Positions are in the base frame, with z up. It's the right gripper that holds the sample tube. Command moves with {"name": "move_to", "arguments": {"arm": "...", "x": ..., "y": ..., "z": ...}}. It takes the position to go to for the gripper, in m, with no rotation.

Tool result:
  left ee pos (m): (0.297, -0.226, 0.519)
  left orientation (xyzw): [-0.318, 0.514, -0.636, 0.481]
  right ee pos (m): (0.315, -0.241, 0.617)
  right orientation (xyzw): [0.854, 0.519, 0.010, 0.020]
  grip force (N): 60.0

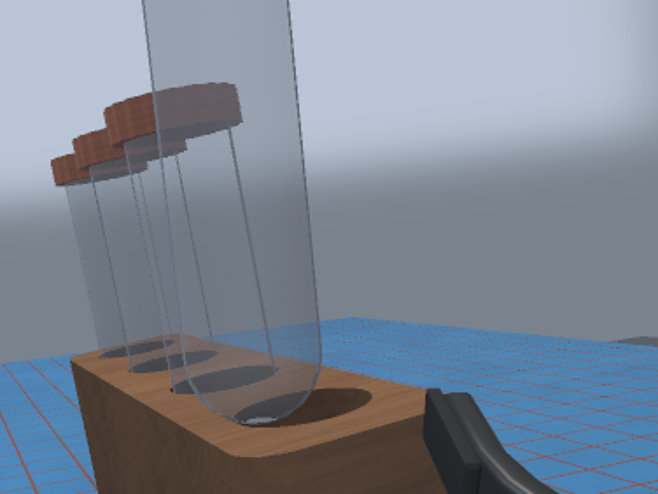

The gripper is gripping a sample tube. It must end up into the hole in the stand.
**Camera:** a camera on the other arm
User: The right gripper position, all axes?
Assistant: (0.315, -0.241, 0.617)

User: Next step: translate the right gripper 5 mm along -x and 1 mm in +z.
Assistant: {"name": "move_to", "arguments": {"arm": "right", "x": 0.310, "y": -0.241, "z": 0.618}}
